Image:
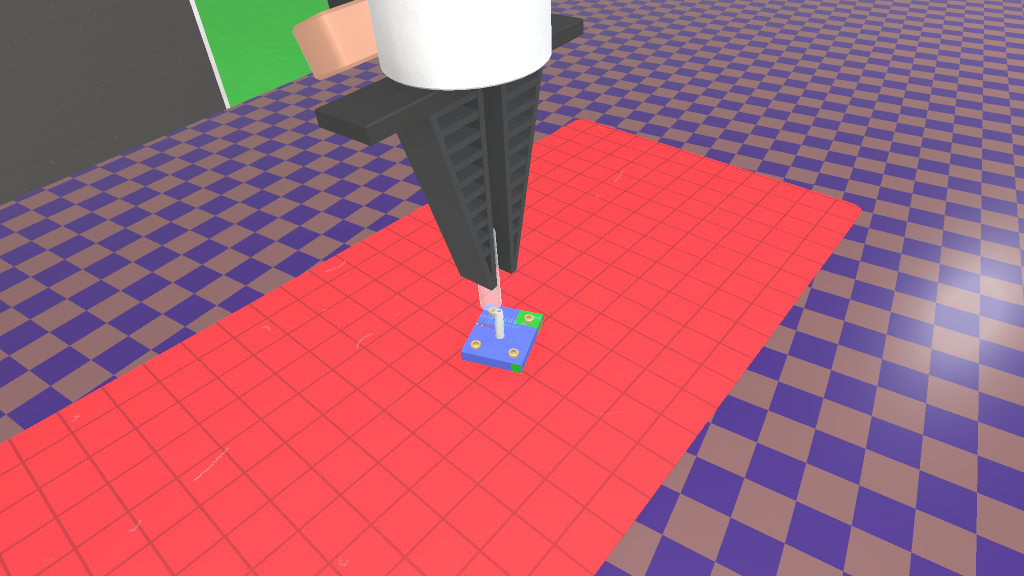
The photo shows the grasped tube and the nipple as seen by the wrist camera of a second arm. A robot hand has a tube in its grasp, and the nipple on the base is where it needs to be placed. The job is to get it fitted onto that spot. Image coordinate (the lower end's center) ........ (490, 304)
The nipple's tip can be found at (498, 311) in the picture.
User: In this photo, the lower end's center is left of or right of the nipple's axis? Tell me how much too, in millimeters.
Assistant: 3.4 mm left
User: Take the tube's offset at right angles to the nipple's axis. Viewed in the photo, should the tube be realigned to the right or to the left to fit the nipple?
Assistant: Right
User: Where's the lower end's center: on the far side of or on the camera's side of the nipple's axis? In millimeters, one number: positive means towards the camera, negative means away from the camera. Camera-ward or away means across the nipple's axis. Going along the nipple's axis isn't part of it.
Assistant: 3.9
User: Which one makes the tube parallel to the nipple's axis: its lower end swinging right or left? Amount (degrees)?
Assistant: 2 degrees left
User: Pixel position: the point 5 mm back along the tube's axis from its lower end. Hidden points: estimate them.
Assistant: (490, 295)
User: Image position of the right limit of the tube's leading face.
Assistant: (501, 303)
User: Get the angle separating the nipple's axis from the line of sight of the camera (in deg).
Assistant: 48
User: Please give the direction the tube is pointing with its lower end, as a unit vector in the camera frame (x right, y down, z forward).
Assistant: [0.05, 0.76, 0.65]
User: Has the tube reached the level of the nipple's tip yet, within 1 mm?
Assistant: no
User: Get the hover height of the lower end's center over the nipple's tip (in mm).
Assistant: 7.9
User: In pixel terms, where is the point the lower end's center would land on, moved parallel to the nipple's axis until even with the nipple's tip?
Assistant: (491, 317)
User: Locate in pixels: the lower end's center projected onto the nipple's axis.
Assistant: (498, 298)
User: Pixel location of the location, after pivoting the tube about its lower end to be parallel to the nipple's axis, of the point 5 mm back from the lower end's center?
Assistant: (490, 295)
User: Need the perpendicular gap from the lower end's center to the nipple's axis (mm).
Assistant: 5.1
